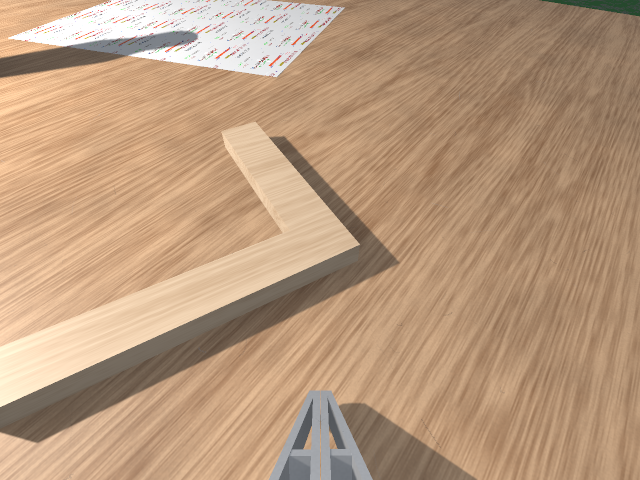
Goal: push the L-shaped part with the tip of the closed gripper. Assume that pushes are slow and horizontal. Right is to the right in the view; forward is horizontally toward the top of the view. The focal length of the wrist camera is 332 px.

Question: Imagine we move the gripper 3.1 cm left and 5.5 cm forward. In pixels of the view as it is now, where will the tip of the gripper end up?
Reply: [248, 264]

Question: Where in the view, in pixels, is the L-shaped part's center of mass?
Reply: [232, 239]

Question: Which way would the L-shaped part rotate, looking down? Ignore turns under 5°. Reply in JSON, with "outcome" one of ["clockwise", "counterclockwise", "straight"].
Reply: {"outcome": "straight"}
